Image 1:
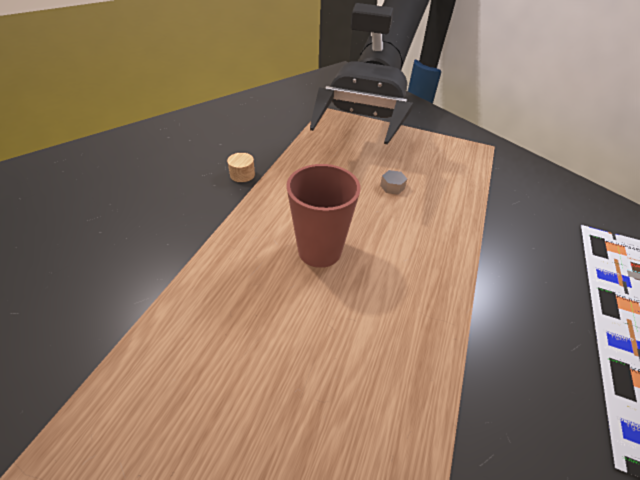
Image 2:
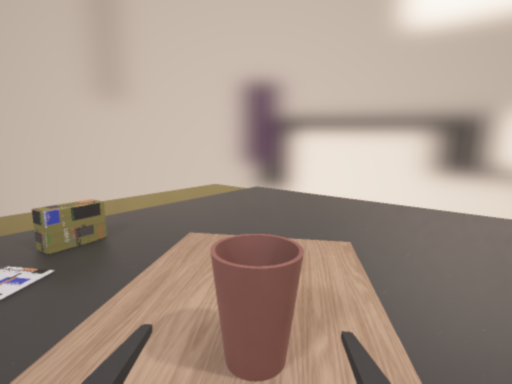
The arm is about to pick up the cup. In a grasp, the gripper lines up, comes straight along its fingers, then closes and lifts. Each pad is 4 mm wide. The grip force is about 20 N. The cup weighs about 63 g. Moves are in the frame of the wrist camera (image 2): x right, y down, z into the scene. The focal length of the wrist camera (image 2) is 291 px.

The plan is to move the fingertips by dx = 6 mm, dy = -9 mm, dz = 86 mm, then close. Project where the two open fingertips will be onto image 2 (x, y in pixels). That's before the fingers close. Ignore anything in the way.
(201, 261) and (314, 265)

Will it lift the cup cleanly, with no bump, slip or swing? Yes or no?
Yes
